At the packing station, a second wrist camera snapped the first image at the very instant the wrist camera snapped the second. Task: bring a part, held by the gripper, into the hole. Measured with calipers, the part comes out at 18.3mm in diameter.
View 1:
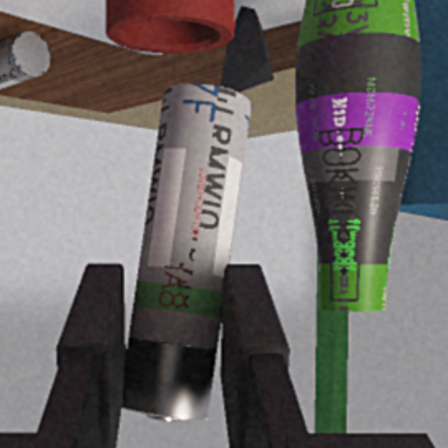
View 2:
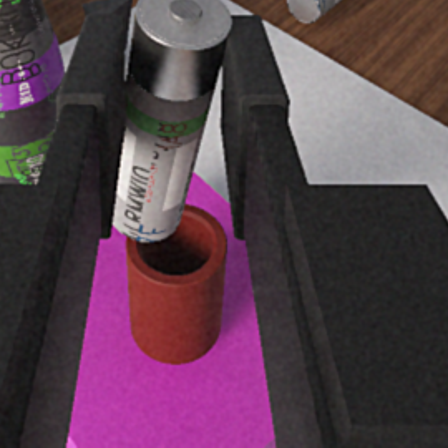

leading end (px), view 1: (207, 98)
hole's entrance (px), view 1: (169, 36)
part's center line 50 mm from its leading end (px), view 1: (173, 339)
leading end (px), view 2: (145, 209)
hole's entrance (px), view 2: (176, 241)
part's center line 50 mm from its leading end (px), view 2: (173, 69)
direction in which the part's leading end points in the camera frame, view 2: [-0.15, 0.71, 0.69]
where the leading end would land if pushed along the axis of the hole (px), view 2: (146, 241)
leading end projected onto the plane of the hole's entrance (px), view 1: (208, 37)
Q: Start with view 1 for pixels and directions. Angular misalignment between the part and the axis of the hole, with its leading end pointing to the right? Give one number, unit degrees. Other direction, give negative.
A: 8
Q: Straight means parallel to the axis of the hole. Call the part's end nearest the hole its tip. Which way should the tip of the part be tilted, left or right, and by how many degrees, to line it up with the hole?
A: Left, 8 degrees
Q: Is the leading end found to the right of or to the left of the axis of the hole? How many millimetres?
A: right, 7.8 mm
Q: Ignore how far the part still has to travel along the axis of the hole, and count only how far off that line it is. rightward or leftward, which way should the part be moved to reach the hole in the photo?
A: leftward
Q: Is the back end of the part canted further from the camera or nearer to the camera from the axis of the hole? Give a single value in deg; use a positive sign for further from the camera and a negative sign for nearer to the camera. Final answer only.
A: -6
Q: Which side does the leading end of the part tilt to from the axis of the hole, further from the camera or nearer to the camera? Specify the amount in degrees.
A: further, 6°
